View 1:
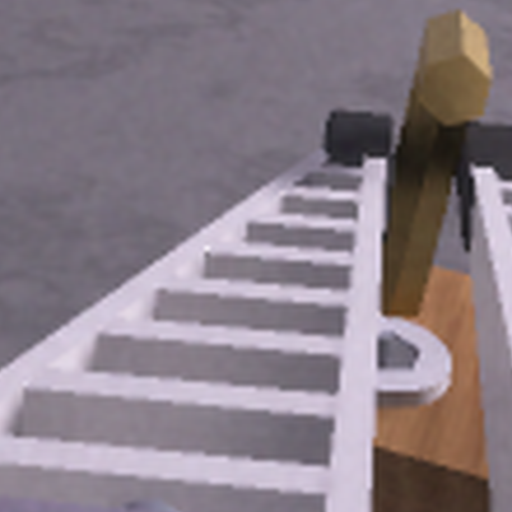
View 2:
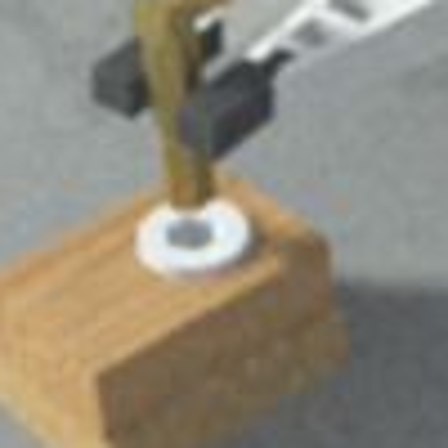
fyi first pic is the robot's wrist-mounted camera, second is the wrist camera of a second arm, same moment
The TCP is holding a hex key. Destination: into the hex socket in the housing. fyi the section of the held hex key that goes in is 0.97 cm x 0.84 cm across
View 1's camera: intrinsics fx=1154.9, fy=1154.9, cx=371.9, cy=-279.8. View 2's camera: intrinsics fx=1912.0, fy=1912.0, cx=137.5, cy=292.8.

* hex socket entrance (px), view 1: (382,350)
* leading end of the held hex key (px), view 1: (389,301)
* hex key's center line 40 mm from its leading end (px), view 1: (458,32)
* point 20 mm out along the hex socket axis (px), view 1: (402,209)
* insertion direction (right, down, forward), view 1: [-0.14, 0.99, 0.00]
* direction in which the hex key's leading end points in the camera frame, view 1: [-0.24, 0.97, 0.08]
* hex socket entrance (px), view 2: (193,232)
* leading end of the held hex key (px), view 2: (190,201)
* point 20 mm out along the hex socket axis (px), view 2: (183,141)
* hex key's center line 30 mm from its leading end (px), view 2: (171,47)
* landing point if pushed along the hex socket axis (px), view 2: (193,232)
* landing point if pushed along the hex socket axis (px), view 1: (382,350)

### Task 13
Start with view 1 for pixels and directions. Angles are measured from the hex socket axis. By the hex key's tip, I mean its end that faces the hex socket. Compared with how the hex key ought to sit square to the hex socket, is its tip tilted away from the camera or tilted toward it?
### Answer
Away from the camera

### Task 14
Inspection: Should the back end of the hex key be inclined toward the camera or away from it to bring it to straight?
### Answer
The back end should be inclined 4.3° away from the camera.

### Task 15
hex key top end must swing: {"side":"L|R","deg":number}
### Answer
{"side":"L","deg":6.1}

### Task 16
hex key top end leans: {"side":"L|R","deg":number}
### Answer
{"side":"R","deg":6.1}

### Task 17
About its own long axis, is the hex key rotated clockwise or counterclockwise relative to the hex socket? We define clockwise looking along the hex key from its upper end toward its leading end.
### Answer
counterclockwise

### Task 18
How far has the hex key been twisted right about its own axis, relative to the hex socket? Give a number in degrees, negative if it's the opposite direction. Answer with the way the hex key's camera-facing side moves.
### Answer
11.9

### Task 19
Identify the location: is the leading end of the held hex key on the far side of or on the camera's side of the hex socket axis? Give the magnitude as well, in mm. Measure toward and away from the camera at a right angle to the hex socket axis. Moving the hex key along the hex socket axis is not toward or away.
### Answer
0.0 mm
